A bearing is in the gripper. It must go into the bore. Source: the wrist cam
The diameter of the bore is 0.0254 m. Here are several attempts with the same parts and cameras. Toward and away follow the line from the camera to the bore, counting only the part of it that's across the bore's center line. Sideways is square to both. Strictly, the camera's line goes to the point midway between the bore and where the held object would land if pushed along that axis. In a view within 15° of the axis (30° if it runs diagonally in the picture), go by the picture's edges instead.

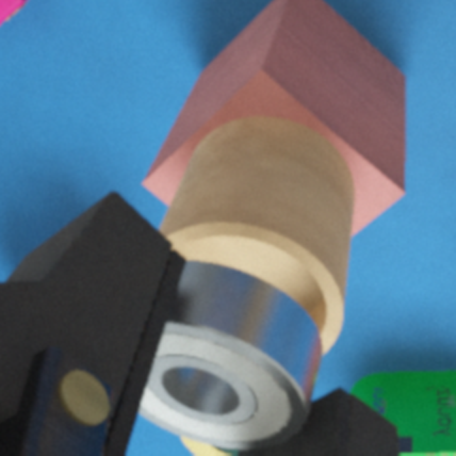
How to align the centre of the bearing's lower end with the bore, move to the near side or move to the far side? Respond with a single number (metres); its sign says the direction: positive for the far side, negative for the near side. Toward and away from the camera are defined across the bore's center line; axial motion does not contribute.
0.011
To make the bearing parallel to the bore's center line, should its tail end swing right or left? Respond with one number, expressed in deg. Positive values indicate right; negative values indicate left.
4

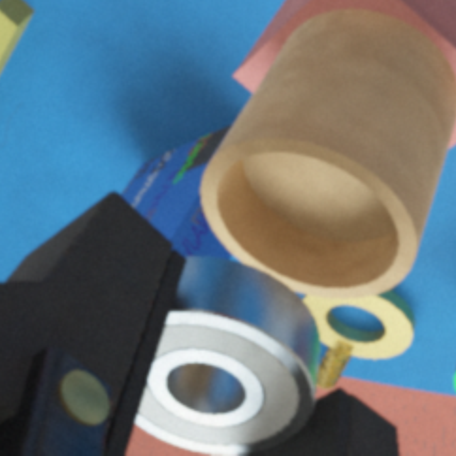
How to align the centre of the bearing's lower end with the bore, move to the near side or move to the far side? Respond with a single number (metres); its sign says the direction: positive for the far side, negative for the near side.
-0.005
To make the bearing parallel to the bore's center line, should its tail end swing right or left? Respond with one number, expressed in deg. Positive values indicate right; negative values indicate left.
-9
